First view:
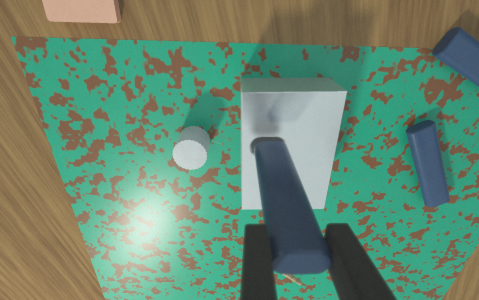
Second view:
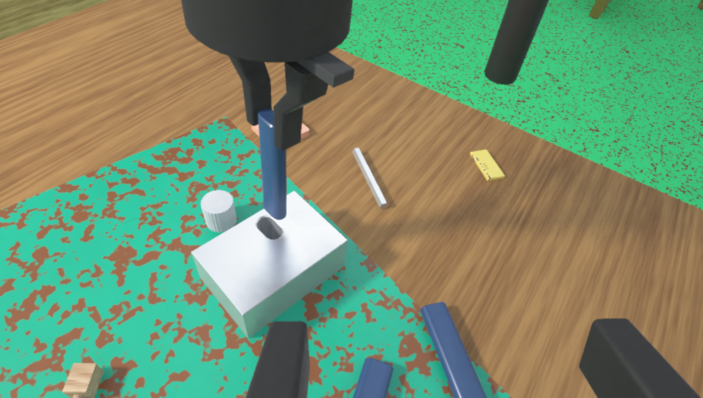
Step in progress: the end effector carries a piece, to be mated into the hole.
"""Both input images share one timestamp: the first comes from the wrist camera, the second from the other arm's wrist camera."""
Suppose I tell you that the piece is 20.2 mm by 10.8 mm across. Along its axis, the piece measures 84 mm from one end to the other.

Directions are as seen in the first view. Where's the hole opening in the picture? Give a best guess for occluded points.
[268, 146]

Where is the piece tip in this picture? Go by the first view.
[270, 148]

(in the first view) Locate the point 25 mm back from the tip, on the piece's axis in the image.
[276, 170]

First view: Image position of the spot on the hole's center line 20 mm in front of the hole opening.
[271, 162]

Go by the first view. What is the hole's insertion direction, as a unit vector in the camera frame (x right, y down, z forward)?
[-0.01, -0.48, 0.88]

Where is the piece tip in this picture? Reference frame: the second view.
[275, 211]

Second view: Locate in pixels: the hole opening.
[269, 227]

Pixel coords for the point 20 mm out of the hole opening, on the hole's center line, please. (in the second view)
[268, 210]

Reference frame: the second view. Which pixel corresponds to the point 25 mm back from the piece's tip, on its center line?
[274, 187]

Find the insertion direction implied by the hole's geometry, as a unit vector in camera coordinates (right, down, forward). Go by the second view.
[-0.08, 0.65, 0.75]

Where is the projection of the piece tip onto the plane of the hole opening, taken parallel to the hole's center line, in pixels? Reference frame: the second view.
[276, 222]

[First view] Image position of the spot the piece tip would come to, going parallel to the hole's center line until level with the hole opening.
[268, 138]

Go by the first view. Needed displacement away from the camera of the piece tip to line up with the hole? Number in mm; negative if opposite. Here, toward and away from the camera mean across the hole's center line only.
6

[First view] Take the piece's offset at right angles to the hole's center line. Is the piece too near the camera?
Yes

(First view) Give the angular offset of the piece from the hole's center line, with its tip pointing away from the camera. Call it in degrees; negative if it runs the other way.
2

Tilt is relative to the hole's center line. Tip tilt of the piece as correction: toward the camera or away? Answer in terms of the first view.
As correction, the tip should be tilted 2° toward the camera.

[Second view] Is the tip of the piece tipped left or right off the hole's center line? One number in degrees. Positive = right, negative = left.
-2

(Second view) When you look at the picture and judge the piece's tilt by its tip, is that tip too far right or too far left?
The tip is too far left.
